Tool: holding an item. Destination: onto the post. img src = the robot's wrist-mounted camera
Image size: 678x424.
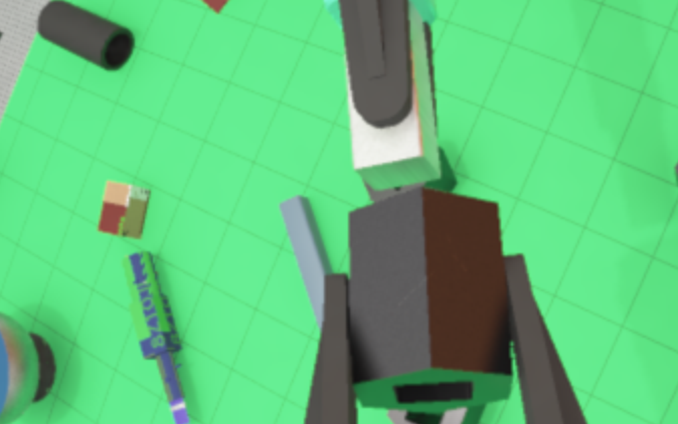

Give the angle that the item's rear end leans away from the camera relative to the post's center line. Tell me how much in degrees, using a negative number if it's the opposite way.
-8
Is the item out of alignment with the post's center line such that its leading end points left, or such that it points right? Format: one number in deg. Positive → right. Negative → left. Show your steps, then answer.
Leading end at [425, 224]
30 mm back along its center line: [433, 386]
If it were straight, that would be at [443, 390]
The difference has a component of 9.1 px left
At about 5.91 px/mm, that's 9.1 / 5.91 = 1.5 mm
Its rear end leans asin(1.5 / 30) = 3° that way, so its leading end points right
=> 3
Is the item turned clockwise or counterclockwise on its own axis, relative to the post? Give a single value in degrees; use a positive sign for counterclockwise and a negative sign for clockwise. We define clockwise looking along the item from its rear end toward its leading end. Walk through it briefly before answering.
Across its leading end, its midline runs from [353, 228] to [497, 220]
Matched to the post, that would run from [357, 235] to [495, 212]
So it's rolled about 14° clockwise
=> -14
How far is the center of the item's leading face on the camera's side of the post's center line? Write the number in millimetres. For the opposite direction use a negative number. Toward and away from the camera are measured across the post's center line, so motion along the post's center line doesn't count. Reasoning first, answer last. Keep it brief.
Leading end at [425, 224], post at [398, 173]
Gap along the axis ≈ 8.4 mm
Pushed straight on, it lands at [420, 180]
Its miss has a component of 9.0 px away from the camera
Scale that way ≈ 1.93 px/mm
Offset = 9.0 / 1.93 = 4.7 mm
=> -4.7
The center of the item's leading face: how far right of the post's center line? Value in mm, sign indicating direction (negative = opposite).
3.8
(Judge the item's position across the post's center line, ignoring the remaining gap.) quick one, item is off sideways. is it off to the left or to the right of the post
to the right
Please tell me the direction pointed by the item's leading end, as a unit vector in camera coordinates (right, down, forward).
[-0.05, -0.93, 0.35]
